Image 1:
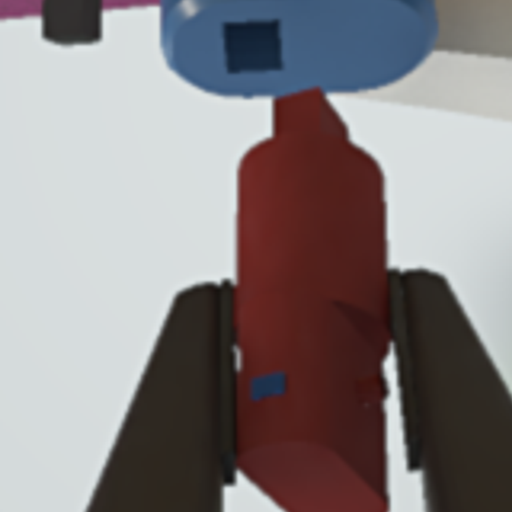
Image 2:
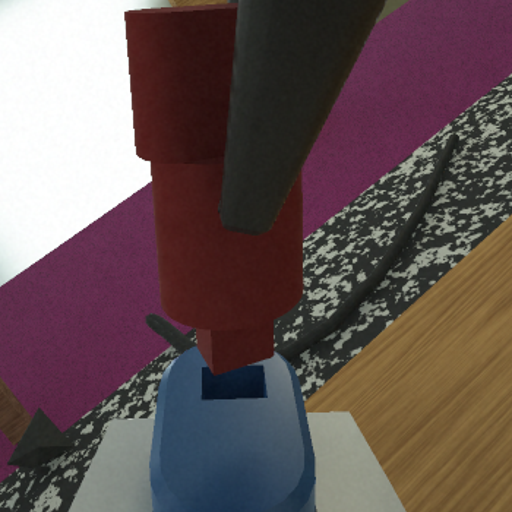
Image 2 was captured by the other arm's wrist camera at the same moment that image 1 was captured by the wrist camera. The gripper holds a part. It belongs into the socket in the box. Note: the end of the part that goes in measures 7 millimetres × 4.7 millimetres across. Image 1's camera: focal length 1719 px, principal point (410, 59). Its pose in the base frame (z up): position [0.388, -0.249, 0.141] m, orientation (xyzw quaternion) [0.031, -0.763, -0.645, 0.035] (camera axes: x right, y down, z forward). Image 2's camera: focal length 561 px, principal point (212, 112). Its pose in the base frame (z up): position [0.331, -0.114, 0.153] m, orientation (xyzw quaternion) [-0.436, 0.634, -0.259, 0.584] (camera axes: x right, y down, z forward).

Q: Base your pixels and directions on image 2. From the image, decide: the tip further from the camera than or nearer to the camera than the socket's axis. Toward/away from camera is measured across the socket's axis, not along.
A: nearer

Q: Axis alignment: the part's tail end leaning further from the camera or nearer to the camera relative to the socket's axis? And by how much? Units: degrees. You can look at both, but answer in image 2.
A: further, 2°

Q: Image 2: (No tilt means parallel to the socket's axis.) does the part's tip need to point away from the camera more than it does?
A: yes

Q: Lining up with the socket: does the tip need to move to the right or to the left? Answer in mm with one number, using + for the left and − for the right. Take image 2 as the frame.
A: 0.3

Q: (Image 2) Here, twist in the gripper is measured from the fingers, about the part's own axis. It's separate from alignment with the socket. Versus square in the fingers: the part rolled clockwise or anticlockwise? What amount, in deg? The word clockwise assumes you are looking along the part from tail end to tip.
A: anticlockwise, 22°

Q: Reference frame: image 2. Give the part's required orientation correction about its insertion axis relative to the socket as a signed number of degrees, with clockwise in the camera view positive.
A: 22°

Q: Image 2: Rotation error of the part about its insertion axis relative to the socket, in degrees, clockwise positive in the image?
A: -22

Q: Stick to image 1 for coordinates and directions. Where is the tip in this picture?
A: (311, 111)

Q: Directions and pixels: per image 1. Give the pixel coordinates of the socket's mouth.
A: (252, 47)

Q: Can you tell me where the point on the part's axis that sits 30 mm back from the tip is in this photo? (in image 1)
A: (314, 410)

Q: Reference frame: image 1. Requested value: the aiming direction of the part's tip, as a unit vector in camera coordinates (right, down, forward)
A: [-0.04, -0.79, 0.61]

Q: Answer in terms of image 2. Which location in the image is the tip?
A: (235, 353)

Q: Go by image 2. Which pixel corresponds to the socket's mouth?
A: (233, 381)

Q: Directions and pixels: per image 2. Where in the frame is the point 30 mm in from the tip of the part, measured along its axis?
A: (223, 78)

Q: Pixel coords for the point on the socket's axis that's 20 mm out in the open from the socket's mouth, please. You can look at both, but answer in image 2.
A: (228, 232)

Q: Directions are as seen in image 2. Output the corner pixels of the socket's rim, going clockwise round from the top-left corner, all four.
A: (202, 366), (263, 364), (267, 397), (201, 400)

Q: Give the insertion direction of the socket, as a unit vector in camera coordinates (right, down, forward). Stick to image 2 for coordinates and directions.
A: [0.04, 0.96, 0.28]

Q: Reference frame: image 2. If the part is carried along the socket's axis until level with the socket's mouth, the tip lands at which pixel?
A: (237, 415)

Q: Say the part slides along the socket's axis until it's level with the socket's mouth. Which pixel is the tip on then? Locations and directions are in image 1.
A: (306, 42)

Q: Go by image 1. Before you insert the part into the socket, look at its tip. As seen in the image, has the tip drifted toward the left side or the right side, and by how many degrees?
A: The right side, 2 degrees

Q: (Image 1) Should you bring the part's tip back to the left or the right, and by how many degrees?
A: The left, 2°

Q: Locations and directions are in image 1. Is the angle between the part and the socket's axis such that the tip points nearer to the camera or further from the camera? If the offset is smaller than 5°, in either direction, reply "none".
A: none

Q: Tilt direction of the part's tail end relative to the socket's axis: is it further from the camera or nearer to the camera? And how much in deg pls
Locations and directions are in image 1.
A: 0°
